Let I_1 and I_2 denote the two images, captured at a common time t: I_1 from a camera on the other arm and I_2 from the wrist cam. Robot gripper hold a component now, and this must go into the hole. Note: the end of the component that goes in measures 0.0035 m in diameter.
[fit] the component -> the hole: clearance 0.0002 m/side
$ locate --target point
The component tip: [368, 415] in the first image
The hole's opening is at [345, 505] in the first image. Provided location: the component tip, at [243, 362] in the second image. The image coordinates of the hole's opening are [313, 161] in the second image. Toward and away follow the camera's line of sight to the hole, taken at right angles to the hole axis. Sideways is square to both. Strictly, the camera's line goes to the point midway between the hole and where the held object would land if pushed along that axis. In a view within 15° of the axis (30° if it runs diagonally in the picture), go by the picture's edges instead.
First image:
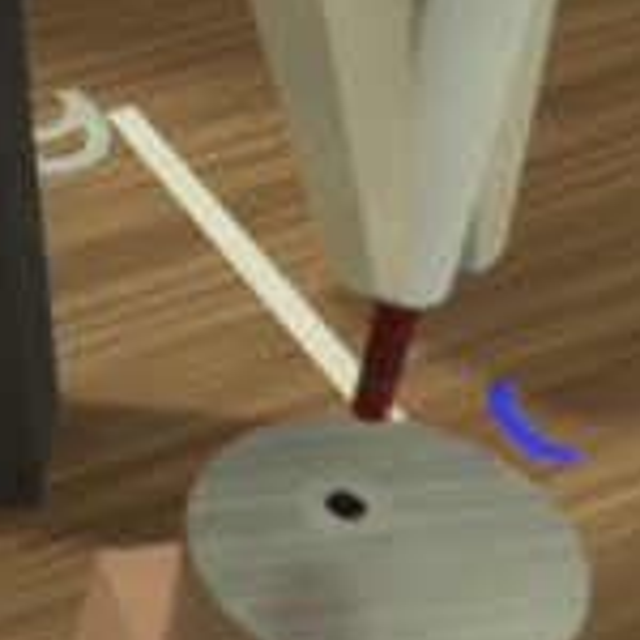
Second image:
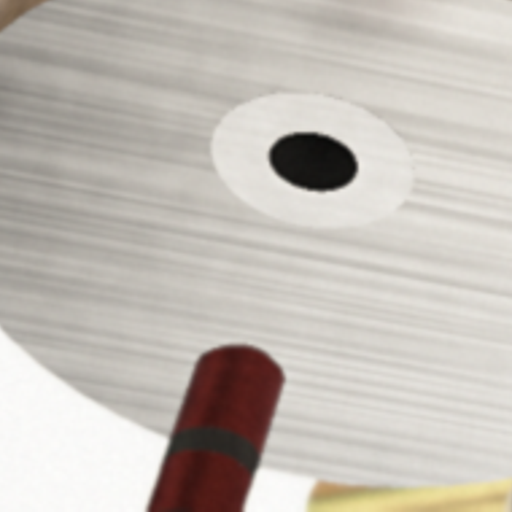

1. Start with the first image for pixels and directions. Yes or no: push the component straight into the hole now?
Yes. It's lined up and straight, so push it straight in.
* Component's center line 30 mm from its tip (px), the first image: [452, 102]
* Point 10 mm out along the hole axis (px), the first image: [368, 419]
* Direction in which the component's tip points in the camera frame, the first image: [-0.17, 0.71, 0.68]
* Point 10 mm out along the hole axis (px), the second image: [250, 352]
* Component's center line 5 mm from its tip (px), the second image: [207, 473]
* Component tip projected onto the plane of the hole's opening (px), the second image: [310, 161]
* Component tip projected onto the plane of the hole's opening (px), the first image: [344, 506]
